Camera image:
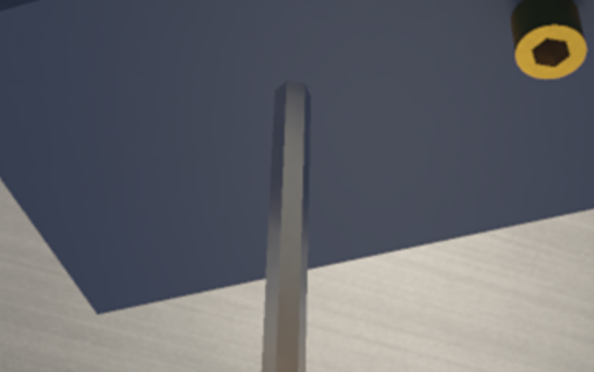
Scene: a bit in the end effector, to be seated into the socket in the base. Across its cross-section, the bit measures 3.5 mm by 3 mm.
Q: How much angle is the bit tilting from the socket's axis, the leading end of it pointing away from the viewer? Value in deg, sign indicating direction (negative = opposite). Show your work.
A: Leading end at [293, 92]
30 mm back along its center line: [284, 356]
If it were straight, that would be at [284, 352]
The difference has a component of 4.2 px away from the viewer
At about 8.01 px/mm, that's 4.2 / 8.01 = 0.5 mm
Its back end leans asin(0.5 / 30) = 1° that way, so its leading end points toward the viewer
Answer: -1
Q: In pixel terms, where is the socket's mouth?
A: [550, 52]
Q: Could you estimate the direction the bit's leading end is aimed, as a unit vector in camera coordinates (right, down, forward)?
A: [0.03, -0.69, 0.72]
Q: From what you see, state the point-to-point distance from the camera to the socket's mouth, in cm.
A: 12.9 cm
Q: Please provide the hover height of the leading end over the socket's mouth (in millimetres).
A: 4.4
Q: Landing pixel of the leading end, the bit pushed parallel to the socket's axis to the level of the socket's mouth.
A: [294, 61]
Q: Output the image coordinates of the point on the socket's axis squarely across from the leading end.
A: [556, 84]
